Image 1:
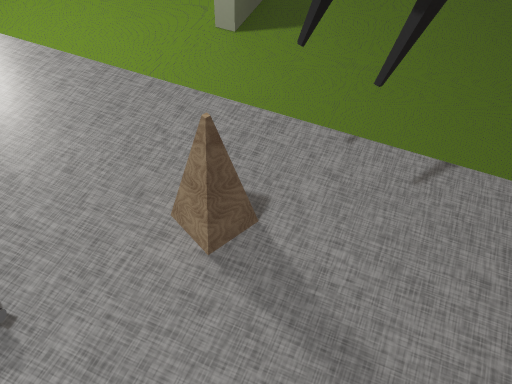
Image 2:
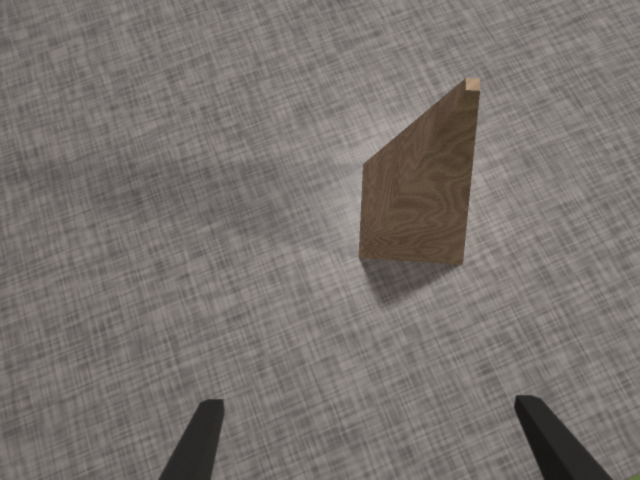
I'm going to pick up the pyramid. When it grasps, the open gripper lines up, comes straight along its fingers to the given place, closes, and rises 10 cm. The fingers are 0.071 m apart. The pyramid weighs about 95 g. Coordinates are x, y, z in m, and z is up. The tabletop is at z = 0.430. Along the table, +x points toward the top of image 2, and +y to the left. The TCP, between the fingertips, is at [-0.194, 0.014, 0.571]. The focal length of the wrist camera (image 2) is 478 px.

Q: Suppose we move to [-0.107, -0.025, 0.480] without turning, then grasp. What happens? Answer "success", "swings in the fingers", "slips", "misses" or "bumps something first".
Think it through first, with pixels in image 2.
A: Open fingertips: [353, 207] and [502, 205]
Their height above the table: 0.050 m
Way in: clear.
The fingers overlap it by 0.007 m from their tips.
Width at the pads: 0.037 m
Once gripped, the pads press on it about 15° from head-on.
Weight: about 95 g
Center of mass: [422, 190]
The pads can hold that.
Answer: success

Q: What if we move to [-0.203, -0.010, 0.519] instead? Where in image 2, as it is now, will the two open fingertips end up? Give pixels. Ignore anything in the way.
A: [321, 428] and [529, 425]

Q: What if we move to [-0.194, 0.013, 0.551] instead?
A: [239, 402] and [488, 399]
